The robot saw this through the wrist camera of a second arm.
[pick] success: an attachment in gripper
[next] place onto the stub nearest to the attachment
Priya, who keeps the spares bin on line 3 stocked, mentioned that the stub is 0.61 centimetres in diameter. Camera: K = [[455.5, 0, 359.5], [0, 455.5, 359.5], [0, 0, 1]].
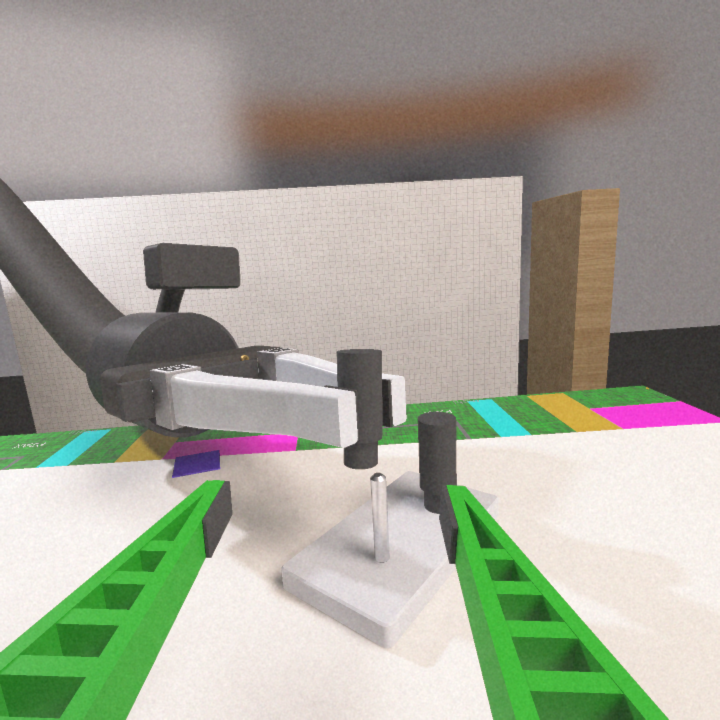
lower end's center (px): (360, 463)
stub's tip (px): (377, 474)
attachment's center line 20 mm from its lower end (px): (360, 413)
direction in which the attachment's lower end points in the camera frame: [0.01, 0.99, 0.12]
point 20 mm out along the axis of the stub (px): (375, 425)
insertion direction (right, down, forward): [0.06, 0.97, 0.23]
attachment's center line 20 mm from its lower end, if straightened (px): (357, 415)
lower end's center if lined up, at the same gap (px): (377, 470)
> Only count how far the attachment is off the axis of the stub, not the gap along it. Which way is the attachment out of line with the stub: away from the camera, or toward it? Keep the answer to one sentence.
It is out of line away from the camera.
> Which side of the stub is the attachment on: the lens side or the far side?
the far side
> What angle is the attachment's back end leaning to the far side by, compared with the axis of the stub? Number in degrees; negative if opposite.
7
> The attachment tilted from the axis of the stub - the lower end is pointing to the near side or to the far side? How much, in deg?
7 degrees to the near side
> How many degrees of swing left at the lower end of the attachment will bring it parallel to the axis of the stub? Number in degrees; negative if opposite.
-3
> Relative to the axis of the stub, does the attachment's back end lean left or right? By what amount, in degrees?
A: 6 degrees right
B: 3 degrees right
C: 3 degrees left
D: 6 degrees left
B
